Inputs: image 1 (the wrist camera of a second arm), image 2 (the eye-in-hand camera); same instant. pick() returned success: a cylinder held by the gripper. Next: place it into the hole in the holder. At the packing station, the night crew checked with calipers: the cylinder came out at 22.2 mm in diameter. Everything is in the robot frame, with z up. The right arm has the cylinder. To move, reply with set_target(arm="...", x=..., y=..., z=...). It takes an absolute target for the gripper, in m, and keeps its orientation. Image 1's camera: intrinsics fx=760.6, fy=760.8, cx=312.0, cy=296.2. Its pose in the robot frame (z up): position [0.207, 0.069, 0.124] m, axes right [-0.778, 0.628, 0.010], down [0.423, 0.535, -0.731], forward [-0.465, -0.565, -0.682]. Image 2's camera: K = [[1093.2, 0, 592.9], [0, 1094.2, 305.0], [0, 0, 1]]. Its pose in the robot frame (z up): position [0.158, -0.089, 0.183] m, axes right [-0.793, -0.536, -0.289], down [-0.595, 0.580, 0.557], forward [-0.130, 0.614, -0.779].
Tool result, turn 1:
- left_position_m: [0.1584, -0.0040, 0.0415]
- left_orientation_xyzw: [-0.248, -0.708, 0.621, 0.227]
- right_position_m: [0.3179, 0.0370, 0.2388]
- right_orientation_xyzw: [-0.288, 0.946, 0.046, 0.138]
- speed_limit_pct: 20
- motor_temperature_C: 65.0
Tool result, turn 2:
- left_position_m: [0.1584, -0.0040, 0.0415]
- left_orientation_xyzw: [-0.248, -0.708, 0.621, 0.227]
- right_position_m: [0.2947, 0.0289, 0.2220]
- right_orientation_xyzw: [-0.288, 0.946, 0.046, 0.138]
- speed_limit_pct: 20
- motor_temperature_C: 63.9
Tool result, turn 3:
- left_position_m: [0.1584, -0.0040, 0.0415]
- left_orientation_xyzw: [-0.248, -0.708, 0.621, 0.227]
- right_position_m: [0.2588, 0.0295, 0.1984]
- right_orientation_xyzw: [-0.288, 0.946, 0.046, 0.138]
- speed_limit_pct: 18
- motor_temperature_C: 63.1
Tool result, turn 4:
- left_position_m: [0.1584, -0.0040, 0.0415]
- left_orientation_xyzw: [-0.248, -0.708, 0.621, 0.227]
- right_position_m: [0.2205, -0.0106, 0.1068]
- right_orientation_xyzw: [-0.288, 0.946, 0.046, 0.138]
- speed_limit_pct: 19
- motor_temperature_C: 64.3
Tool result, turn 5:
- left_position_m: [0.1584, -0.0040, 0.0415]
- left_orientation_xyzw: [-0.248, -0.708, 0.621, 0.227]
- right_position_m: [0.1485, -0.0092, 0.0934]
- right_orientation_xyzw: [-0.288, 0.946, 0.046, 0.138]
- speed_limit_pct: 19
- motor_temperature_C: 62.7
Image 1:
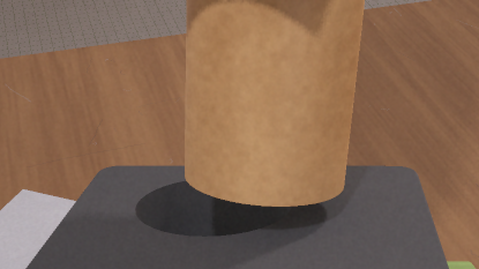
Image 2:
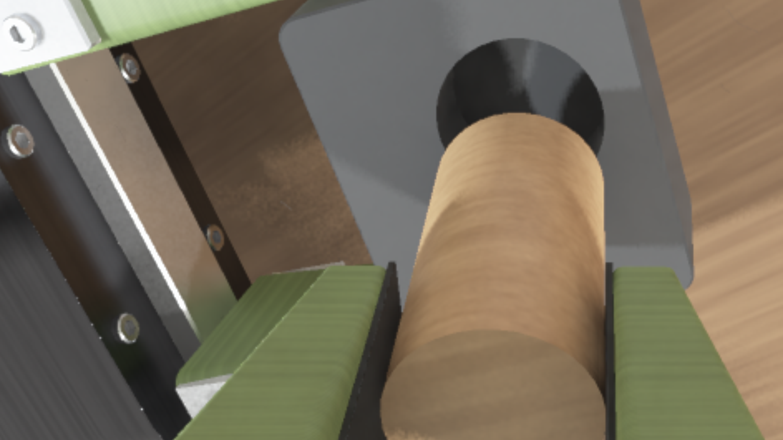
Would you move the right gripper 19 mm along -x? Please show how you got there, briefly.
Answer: Now at [0.1485, -0.0092, 0.0934]
Move by [-0.0190, 0.0000, 0.0000]
x: 0.1485 - 0.0190 = 0.1295
y: -0.0092 + 0.0000 = -0.0092
z: 0.0934 + 0.0000 = 0.0934
Answer: set_target(arm="right", x=0.1295, y=-0.0092, z=0.0934)
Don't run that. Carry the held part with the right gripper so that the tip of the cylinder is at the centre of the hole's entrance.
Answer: set_target(arm="right", x=0.1539, y=-0.0144, z=0.0884)
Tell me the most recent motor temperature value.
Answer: 62.7 C
